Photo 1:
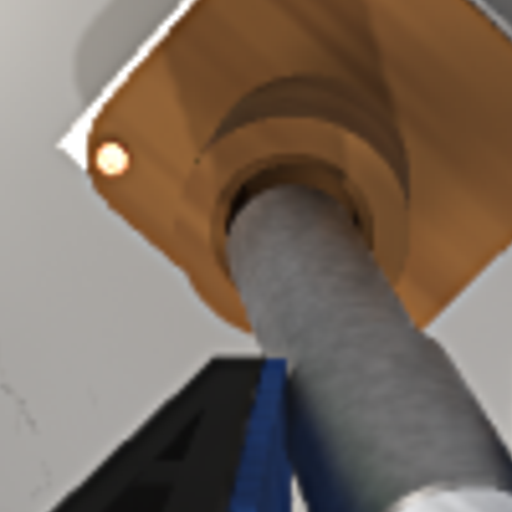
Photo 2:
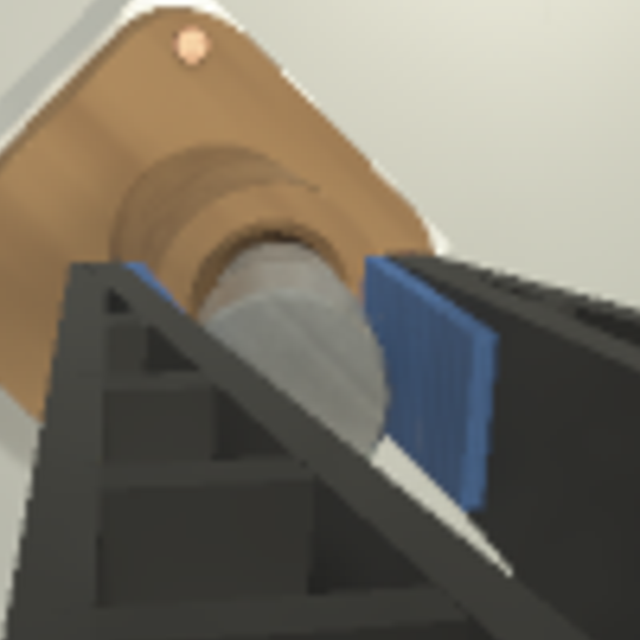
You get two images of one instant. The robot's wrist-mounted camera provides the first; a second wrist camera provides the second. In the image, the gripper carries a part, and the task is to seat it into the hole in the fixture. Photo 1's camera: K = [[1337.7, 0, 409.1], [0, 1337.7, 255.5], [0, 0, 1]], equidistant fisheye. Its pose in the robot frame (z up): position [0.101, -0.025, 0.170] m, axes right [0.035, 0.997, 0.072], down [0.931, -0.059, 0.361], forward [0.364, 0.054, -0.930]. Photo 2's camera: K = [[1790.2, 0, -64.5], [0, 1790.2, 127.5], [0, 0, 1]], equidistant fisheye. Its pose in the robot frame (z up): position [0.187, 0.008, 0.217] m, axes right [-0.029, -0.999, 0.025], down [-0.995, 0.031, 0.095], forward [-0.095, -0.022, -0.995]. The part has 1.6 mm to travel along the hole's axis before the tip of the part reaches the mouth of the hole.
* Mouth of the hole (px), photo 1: (292, 233)
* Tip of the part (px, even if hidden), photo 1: (286, 237)
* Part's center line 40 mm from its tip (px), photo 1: (386, 441)
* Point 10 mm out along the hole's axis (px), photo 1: (284, 262)
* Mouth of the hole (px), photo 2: (270, 302)
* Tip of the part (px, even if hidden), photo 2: (278, 306)
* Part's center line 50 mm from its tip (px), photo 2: (283, 381)
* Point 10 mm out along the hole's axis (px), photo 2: (297, 327)
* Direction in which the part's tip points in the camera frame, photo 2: [0.18, -0.02, 0.98]
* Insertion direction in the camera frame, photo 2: [-0.09, -0.16, 0.98]
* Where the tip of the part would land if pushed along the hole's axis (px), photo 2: (274, 302)
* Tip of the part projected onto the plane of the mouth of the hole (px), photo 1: (288, 232)

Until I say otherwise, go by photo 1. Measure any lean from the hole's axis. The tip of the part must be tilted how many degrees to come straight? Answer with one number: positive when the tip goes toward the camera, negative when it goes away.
-3°

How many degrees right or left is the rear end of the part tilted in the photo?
17° right.

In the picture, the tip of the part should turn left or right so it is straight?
right
